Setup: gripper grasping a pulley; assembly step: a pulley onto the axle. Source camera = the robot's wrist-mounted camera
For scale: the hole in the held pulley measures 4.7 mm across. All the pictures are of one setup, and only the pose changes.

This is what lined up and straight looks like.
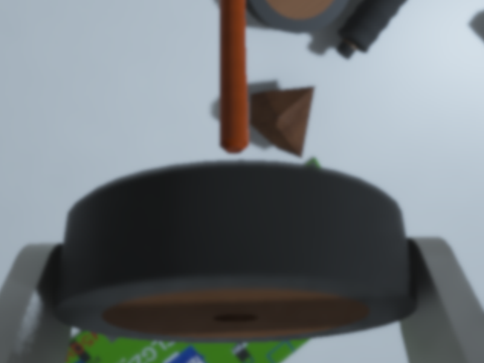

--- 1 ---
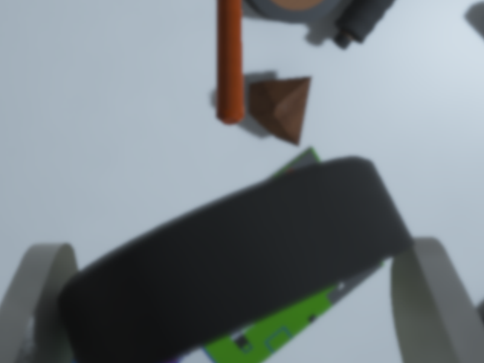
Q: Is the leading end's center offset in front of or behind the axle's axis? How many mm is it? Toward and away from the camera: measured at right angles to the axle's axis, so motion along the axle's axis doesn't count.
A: In front, 1.7 mm

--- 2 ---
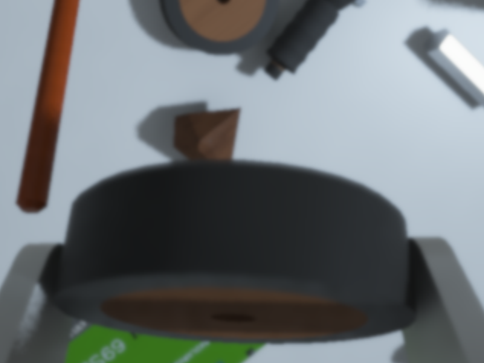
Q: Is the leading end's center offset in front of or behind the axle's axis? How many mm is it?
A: In front, 6.3 mm

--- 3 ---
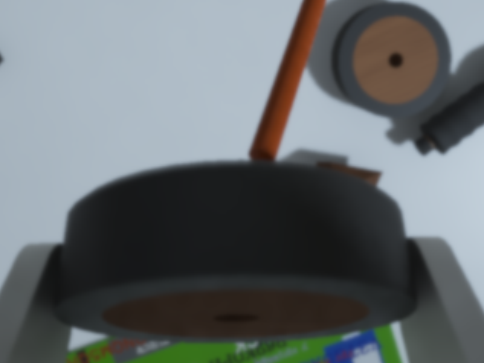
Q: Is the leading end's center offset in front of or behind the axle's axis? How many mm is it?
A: In front, 2.5 mm
